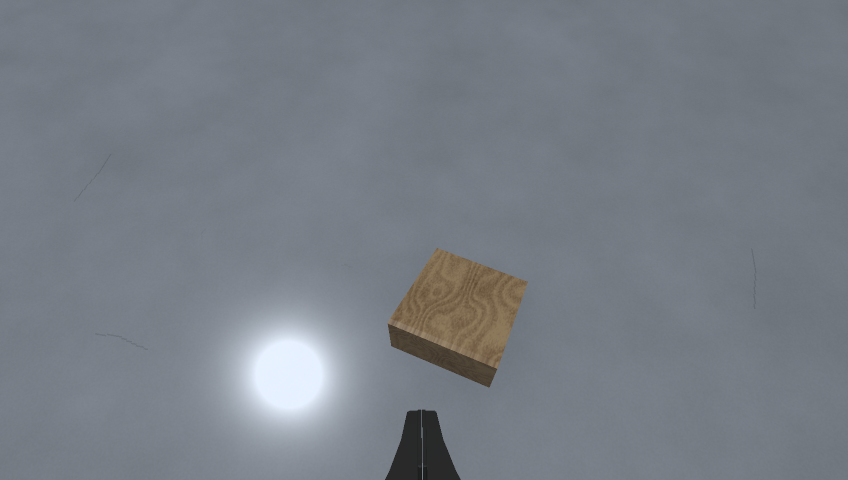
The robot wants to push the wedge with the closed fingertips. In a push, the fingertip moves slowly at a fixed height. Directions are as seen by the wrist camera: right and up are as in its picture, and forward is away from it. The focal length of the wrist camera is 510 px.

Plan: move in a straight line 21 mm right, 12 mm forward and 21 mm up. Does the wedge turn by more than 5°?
Yes.
